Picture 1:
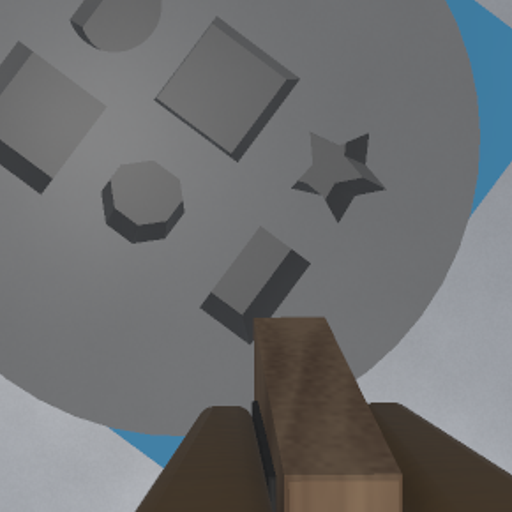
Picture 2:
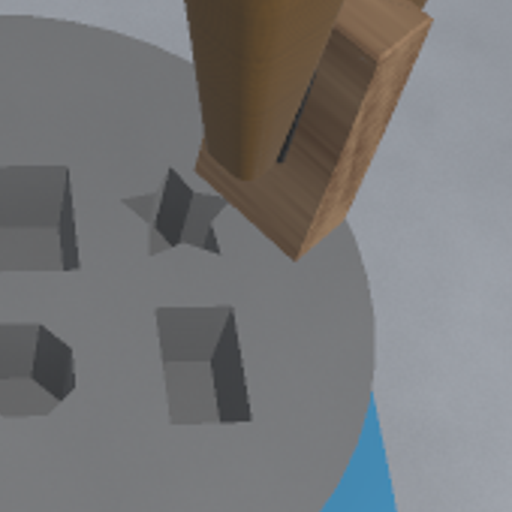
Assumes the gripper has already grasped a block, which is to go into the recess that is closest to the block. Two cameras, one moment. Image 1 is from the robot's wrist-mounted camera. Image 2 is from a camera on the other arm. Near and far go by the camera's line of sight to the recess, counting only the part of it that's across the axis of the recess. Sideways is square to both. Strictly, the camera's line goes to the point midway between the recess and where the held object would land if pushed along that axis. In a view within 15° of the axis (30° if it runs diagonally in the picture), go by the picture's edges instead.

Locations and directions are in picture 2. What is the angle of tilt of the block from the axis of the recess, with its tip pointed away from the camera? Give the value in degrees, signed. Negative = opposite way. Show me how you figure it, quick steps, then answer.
If it were straight, the block would be seen about 39° from end-on
It's seen about 37° from end-on
Its tail end leans 39 - 37 = 2° nearer to the camera, so its tip points further from the camera
Answer: 2
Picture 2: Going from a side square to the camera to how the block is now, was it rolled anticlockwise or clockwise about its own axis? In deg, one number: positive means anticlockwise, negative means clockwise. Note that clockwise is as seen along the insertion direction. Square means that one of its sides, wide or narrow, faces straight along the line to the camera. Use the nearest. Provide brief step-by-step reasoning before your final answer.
Across its tip, its midline runs from (219, 152) to (319, 242)
Square to the camera, that would run from (204, 172) to (333, 221)
So it's rolled about 26° clockwise
Answer: -26
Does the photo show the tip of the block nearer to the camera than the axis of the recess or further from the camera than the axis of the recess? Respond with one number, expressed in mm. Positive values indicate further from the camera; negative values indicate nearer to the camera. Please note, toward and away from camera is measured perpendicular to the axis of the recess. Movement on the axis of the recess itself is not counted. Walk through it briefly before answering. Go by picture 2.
Picture 2: tip at (268, 196), recess at (202, 363)
Picture 1: tip at (289, 379), recess at (255, 285)
Let g be the gap along the axis, d the offset away from picture 2's camera, and s the offset to the right in picture 2
s ≈ 0.2 mm
In picture 2 it looks 22.5 mm out along the axis: 0.51 g + 0.86 d = 22.5
In picture 1 it looks 0.0 mm across the axis (right is positive): 0.99 d + 0.1 s = 0.0
Solving: g = 44.2 mm, d = 0.0 mm
Answer: 0.0
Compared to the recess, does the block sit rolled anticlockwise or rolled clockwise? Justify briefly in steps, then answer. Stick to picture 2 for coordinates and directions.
Across its tip, its midline runs from (219, 152) to (319, 242)
Matched to the recess, that would run from (256, 140) to (281, 256)
So it's rolled about 38° anticlockwise
Answer: anticlockwise
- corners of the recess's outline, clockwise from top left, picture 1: (260, 225), (311, 263), (250, 345), (199, 307)
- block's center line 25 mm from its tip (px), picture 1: (319, 488)
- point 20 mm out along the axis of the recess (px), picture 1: (267, 319)
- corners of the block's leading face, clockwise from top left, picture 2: (193, 172), (244, 133), (343, 221), (294, 264)
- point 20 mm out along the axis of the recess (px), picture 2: (229, 295)
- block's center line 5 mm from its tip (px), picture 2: (277, 173)
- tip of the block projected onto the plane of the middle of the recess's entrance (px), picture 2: (203, 364)
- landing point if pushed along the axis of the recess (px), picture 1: (255, 286)
